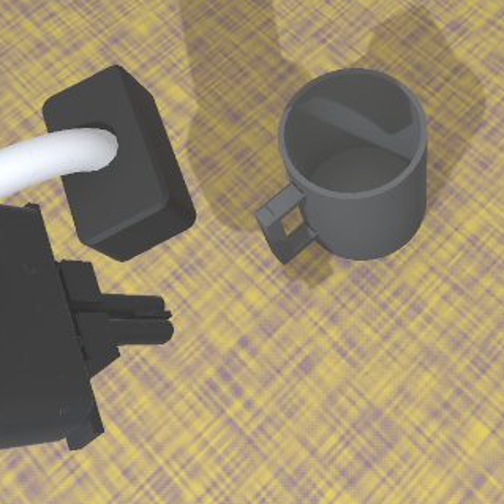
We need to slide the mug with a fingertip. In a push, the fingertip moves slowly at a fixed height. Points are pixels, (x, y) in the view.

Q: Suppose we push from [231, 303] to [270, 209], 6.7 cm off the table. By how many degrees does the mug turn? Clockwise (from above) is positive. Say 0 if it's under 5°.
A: 10
